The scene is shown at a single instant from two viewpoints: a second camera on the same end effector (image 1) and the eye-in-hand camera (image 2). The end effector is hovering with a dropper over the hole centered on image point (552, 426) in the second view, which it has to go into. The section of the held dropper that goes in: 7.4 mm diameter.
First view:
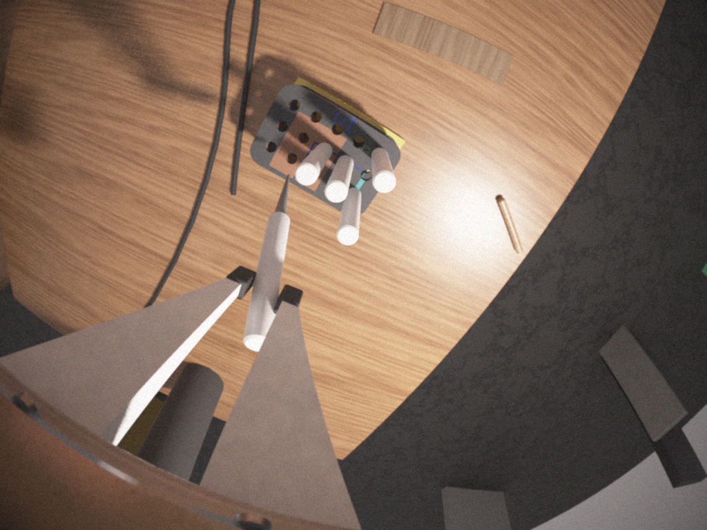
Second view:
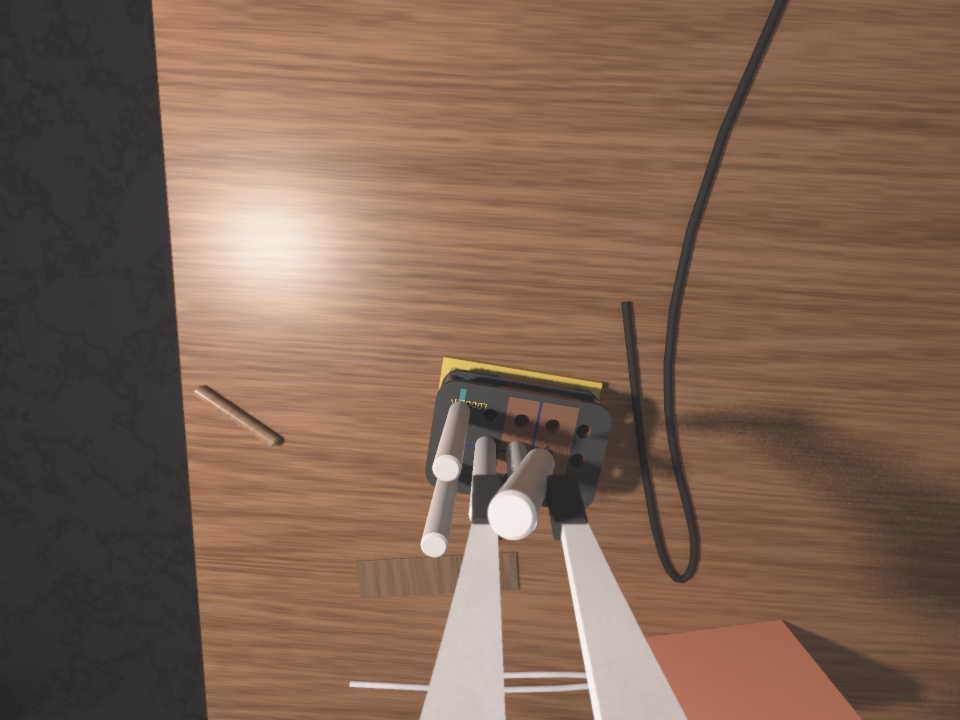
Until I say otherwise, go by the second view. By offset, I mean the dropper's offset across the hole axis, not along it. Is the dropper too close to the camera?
Yes.
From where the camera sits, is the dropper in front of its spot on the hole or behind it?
in front
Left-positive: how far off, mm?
6 mm
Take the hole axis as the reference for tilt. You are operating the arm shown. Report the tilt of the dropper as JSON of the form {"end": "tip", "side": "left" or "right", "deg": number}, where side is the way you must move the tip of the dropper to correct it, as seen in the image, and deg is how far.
{"end": "tip", "side": "left", "deg": 6}
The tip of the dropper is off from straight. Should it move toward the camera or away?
toward
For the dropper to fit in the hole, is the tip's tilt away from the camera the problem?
Yes
